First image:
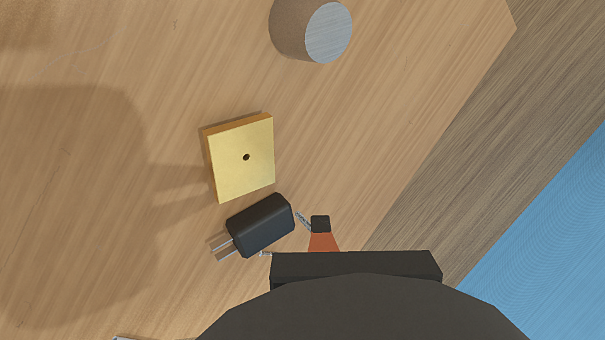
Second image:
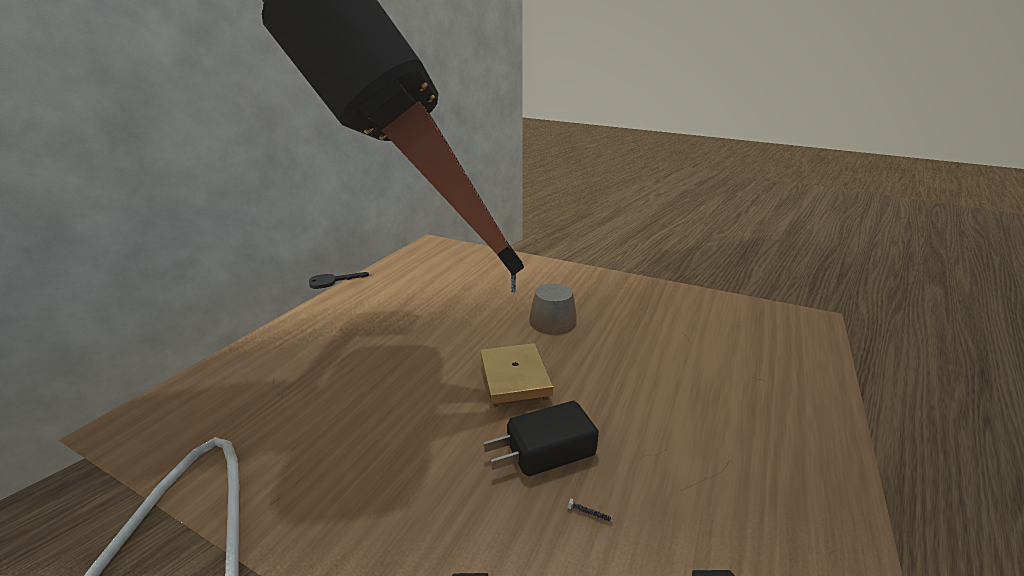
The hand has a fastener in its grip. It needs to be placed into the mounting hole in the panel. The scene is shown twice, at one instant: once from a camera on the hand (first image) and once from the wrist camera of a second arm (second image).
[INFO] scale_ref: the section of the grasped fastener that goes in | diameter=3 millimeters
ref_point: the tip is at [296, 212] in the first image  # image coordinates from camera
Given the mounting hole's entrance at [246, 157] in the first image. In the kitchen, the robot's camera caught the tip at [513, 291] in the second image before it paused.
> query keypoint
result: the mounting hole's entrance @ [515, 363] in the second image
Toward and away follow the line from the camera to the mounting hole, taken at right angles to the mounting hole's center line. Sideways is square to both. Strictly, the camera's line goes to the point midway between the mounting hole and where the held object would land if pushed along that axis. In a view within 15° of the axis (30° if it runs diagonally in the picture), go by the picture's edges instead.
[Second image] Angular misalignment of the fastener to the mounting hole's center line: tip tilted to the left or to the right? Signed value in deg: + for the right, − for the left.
0
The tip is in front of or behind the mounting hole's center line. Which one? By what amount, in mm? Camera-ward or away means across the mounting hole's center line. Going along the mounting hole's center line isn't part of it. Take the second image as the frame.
0 mm
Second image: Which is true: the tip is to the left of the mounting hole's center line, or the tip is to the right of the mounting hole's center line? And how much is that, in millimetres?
1 mm left
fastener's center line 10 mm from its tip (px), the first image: [308, 225]
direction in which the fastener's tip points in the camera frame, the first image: [-0.55, -0.51, 0.66]
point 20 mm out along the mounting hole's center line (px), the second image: [515, 339]
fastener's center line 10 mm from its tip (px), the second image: [513, 277]
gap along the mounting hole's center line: 55 mm
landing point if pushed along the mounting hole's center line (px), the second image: [514, 363]
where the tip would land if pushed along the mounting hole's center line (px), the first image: [245, 157]
